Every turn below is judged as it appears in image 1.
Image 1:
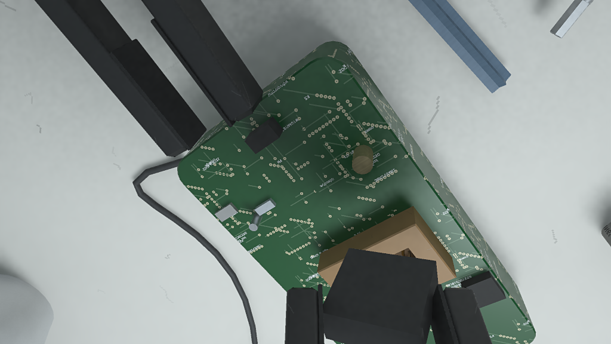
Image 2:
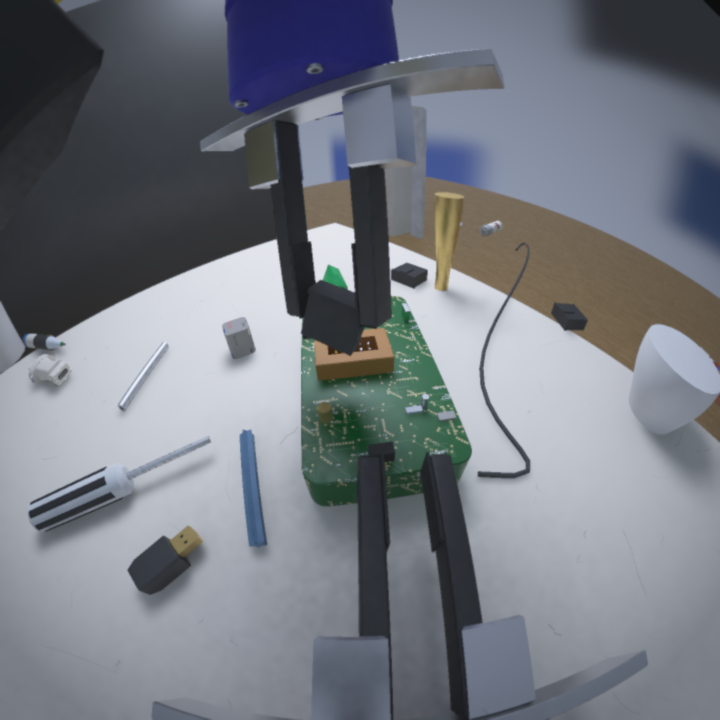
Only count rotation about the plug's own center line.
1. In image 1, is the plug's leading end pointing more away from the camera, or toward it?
Away

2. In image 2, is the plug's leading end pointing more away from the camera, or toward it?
Away

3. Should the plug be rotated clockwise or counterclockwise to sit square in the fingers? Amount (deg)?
Clockwise, 15 degrees
